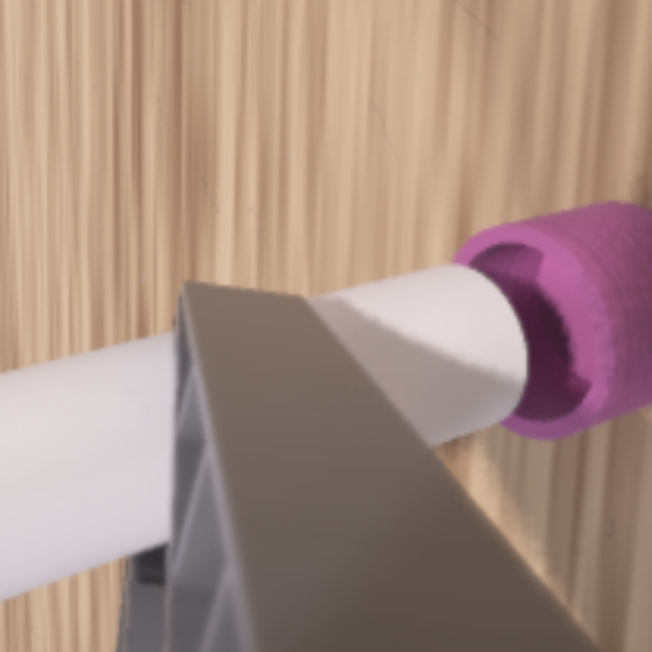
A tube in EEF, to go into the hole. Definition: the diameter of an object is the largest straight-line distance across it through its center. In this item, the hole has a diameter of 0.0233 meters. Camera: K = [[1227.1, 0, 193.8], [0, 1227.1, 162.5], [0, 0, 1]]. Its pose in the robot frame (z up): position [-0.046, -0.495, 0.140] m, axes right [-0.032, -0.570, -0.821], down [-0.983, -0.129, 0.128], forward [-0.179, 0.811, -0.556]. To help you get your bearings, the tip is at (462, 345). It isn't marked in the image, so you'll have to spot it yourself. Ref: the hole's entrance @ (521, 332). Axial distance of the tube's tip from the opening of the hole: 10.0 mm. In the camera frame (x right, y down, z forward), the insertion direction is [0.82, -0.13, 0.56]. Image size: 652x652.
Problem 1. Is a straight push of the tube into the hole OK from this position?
Yes. It's lined up and straight, so push it straight in.
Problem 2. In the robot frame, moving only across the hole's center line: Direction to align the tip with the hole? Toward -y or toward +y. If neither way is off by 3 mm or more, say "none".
none
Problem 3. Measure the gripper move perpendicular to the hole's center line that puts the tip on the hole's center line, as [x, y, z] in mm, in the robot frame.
[-0.3, -0.8, 0.0]
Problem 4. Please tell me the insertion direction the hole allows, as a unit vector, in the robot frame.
[0.00, 0.00, -1.00]
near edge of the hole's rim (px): (590, 311)
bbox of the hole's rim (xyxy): [454, 242, 597, 422]
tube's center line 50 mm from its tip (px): (116, 448)
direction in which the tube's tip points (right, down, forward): [0.82, -0.13, 0.56]
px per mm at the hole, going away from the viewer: 5.8
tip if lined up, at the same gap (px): (467, 348)
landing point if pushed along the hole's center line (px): (516, 328)
